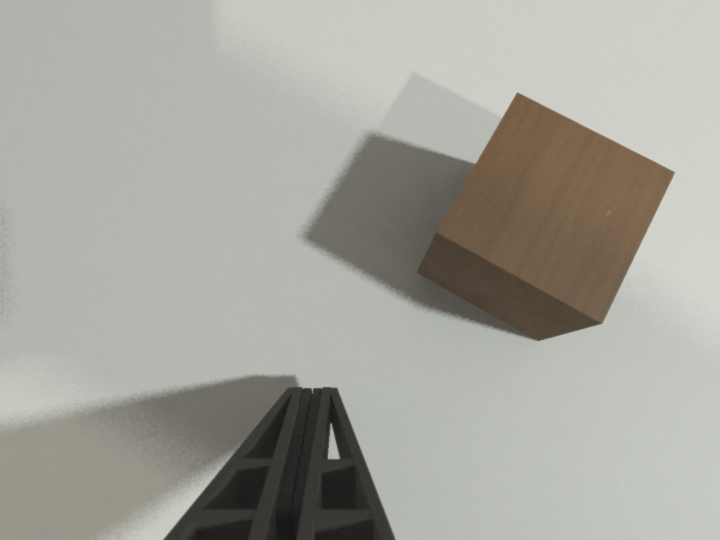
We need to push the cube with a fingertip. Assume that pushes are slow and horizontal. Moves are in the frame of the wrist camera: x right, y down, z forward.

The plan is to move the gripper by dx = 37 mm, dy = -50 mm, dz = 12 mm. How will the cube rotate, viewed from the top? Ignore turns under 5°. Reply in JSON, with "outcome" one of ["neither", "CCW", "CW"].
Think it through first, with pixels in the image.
The push goes from (313, 400) to (472, 180).
In the image, it goes mostly up.
The center of mass is at (528, 229). Projected to the push's height, it's at (519, 237).
The push's line passes left of the center of mass.
Pushing up, left of the center of mass, turns it clockwise.
Answer: {"outcome": "CW"}
